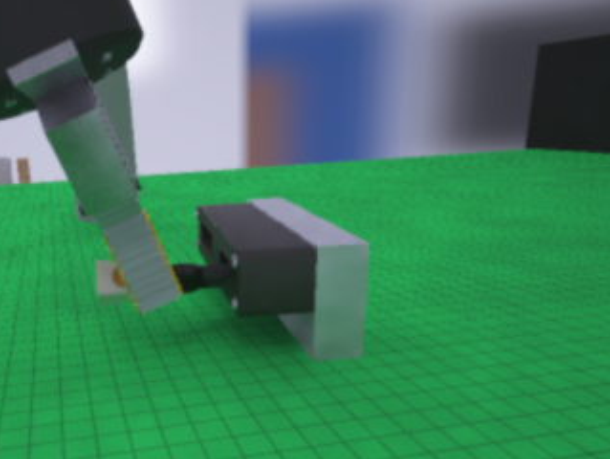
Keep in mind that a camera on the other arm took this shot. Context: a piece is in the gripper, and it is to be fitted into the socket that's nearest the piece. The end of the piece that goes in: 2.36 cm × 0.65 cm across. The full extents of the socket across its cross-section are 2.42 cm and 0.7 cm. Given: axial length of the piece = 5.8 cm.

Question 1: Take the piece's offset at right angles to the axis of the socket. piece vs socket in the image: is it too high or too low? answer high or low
low
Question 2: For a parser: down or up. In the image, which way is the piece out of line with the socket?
down
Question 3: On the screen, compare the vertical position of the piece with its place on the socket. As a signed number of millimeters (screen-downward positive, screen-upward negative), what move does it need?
-5.7 mm
